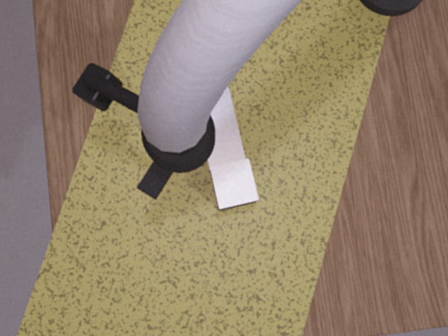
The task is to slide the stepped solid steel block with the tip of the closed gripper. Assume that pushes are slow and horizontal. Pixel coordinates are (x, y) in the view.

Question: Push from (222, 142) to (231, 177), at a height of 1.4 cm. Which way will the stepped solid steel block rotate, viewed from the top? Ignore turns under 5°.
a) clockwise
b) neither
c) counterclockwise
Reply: b
